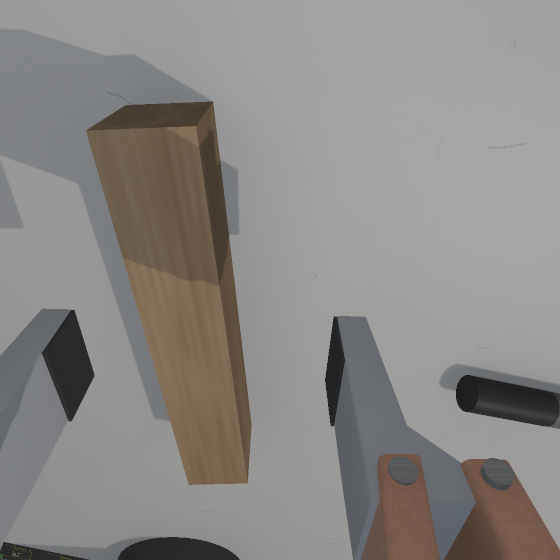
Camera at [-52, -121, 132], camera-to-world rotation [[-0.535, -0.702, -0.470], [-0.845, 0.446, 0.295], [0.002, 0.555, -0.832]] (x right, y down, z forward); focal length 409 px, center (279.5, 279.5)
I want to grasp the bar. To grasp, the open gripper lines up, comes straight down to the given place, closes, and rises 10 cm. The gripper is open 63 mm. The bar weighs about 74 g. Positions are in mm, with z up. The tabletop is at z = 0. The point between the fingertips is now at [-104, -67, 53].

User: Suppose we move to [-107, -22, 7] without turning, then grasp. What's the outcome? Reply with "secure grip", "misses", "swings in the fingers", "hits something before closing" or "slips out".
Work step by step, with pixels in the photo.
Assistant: Open fingertips: [56, 312] and [219, 316]
Their height above the table: 7 mm
Way in: a finger hits the bar at [210, 334].
Answer: hits something before closing

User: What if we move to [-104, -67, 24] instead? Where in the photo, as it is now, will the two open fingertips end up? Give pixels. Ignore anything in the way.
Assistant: [121, 281] and [319, 286]

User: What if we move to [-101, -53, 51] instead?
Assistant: [43, 352] and [277, 357]
